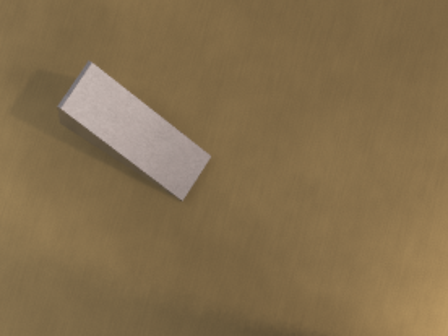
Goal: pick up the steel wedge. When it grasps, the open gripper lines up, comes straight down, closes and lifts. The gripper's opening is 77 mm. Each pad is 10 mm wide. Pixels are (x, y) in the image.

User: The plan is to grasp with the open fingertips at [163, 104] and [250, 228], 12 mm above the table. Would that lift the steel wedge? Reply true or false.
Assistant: false
